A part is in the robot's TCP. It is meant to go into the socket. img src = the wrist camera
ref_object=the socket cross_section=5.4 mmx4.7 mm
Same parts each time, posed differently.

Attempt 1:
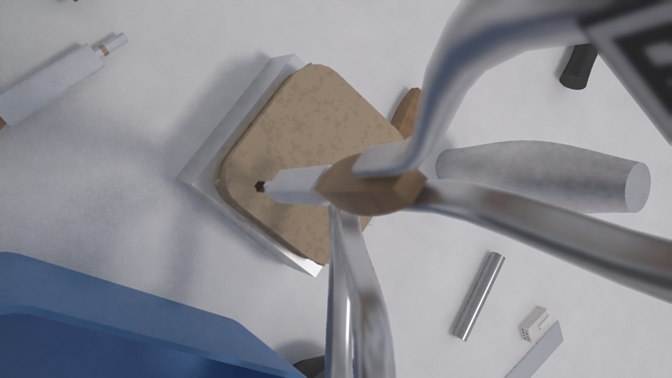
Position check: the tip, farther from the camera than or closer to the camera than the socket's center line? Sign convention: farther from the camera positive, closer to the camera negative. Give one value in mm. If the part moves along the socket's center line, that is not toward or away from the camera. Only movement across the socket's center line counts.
0
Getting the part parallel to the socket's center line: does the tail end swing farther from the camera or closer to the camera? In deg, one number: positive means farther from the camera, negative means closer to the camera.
0
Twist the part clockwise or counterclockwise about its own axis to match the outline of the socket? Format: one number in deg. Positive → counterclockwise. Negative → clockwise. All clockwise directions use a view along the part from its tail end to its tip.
0
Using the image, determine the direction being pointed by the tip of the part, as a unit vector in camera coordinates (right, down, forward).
[-0.43, 0.00, 0.90]

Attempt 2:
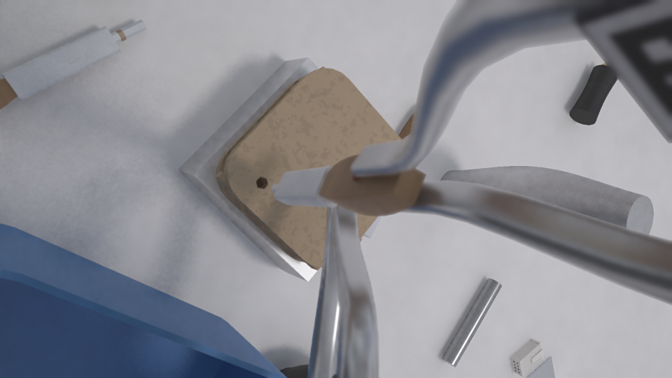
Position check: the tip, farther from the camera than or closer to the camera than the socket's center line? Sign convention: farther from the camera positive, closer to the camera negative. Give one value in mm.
3
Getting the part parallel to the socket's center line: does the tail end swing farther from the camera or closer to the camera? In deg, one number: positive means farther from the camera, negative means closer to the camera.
2
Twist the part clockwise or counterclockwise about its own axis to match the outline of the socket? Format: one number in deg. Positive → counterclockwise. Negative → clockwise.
-18
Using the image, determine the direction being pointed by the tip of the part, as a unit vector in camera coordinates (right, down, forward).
[-0.40, 0.01, 0.92]

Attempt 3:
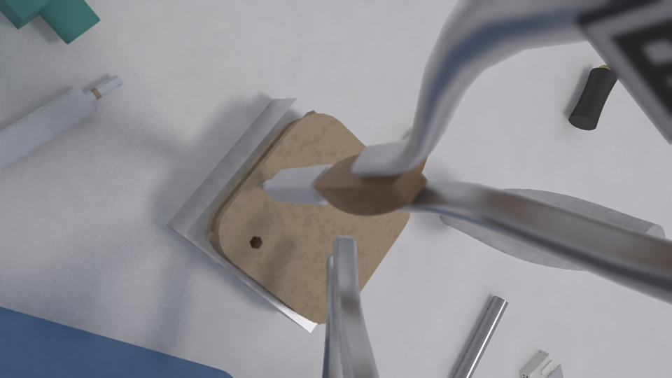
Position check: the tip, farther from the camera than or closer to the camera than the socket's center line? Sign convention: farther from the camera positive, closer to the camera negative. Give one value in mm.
1
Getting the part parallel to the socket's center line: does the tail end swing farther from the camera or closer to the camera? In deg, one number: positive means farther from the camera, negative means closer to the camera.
0
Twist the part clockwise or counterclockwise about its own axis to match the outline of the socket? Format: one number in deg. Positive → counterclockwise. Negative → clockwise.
5
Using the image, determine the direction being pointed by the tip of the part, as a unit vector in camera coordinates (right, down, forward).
[-0.43, 0.00, 0.90]

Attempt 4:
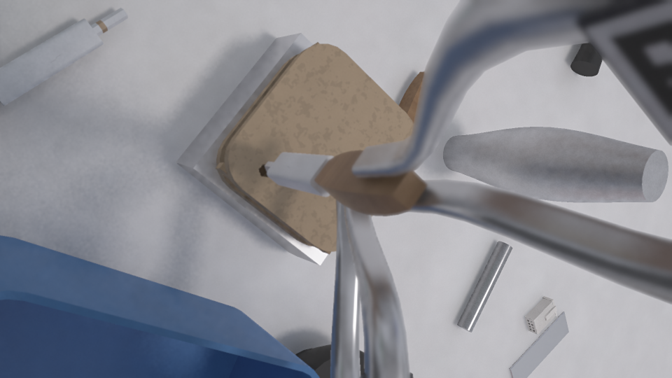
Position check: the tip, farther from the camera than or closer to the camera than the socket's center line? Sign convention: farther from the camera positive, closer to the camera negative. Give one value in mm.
1
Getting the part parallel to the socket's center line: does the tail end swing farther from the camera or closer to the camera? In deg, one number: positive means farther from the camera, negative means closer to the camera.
0
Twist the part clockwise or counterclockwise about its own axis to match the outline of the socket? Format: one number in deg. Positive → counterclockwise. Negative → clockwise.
0
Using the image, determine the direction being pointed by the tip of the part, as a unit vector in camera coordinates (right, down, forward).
[-0.42, -0.09, 0.90]

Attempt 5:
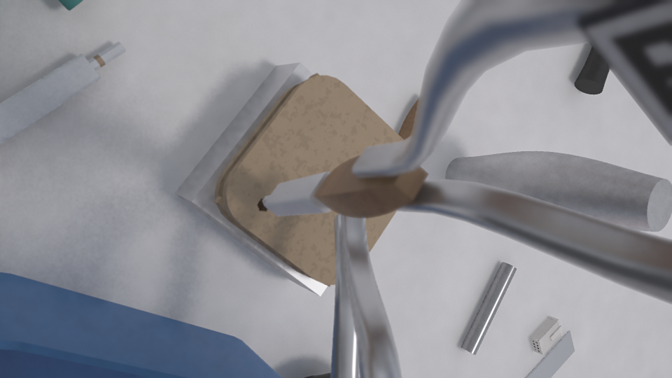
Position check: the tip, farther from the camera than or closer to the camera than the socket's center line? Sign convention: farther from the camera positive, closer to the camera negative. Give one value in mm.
1
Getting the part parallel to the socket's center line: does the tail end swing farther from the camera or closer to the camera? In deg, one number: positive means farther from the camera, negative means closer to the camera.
0
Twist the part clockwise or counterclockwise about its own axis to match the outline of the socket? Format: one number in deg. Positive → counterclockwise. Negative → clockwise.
0
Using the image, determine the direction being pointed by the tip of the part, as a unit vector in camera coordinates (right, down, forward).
[-0.43, 0.07, 0.90]

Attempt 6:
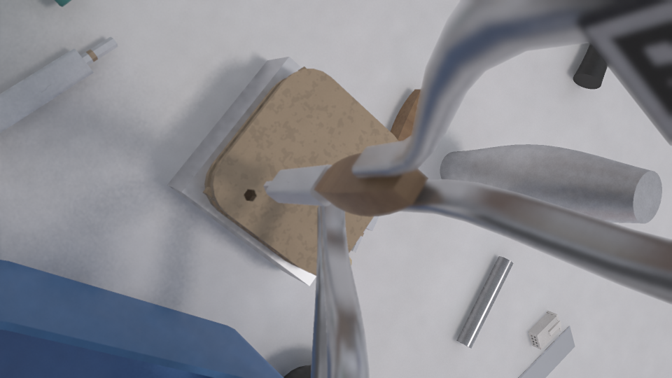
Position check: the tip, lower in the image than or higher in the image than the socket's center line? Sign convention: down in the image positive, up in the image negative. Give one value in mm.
-4
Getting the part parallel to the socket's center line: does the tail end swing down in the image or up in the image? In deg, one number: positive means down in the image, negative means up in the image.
1
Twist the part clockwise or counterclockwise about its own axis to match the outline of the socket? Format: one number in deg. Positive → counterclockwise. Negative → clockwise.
-1
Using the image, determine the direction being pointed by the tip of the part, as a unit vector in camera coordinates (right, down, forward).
[-0.43, 0.00, 0.90]

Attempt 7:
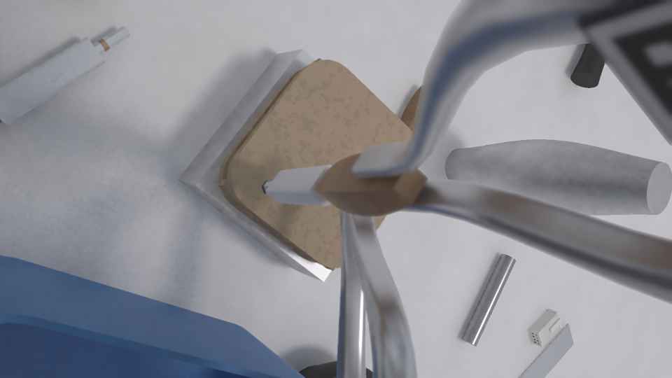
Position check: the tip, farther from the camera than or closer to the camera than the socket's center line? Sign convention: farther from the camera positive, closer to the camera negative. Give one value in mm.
0
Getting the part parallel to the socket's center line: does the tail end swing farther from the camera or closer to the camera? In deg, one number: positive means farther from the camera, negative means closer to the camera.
0
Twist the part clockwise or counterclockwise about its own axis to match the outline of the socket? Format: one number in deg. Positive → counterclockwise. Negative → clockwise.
0
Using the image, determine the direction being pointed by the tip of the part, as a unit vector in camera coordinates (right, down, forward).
[-0.43, 0.00, 0.90]

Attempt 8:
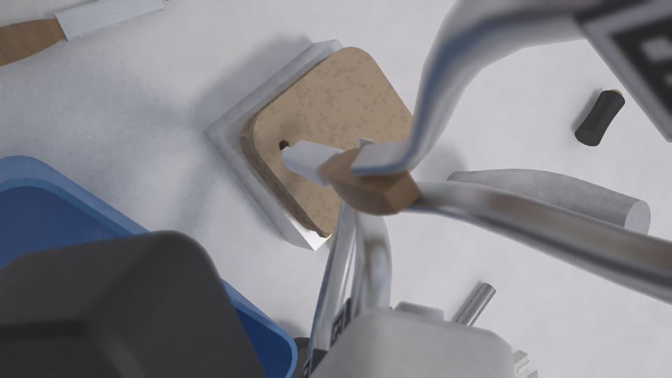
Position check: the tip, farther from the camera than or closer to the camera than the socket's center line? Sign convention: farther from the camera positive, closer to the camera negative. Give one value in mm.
-6
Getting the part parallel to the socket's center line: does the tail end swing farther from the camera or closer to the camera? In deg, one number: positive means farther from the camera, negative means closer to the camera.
7
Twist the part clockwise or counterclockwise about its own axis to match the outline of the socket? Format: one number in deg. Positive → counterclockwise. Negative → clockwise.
1
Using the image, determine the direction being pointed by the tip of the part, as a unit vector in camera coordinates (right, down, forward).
[-0.34, -0.16, 0.93]
